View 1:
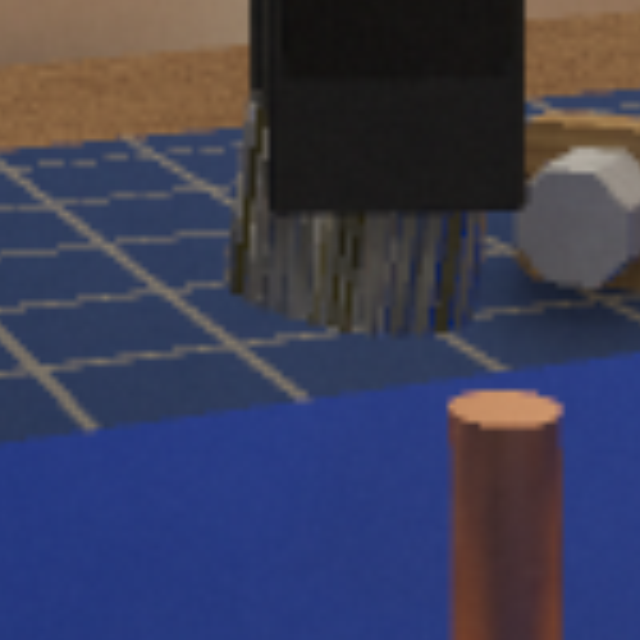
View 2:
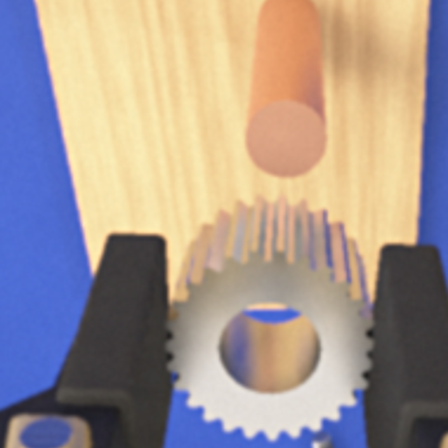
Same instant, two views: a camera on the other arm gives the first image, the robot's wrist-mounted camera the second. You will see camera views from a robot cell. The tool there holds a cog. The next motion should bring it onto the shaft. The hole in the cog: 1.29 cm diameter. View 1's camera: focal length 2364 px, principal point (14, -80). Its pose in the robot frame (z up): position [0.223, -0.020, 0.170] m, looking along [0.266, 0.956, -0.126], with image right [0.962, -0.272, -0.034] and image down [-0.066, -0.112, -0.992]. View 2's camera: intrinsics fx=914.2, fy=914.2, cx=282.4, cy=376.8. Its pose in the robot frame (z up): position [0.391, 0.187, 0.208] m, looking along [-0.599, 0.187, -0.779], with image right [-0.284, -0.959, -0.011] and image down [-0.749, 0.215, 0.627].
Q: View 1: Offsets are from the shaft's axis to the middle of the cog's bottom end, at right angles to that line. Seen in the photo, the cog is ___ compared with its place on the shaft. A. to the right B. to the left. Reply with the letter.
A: B
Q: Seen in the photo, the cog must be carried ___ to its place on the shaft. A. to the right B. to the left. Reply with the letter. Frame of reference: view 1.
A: A
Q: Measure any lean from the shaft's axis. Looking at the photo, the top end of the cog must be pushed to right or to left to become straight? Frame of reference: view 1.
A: left
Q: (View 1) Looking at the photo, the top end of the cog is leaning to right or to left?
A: right
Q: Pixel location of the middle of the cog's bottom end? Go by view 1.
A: (347, 297)
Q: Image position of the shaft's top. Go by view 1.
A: (505, 408)
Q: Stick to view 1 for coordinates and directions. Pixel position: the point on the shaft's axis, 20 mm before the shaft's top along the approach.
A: (503, 227)
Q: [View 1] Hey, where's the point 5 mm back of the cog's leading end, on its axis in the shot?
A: (354, 252)
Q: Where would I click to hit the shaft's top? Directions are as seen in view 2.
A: (286, 140)
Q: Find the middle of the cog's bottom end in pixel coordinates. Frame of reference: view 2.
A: (273, 283)
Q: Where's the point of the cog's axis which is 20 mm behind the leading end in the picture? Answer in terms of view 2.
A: (269, 350)
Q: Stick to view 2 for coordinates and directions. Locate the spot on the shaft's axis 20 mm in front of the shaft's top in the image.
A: (284, 207)
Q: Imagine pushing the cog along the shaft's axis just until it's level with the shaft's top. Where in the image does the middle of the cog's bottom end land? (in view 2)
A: (274, 240)
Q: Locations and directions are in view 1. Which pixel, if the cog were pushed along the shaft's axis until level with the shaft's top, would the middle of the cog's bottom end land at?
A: (349, 407)
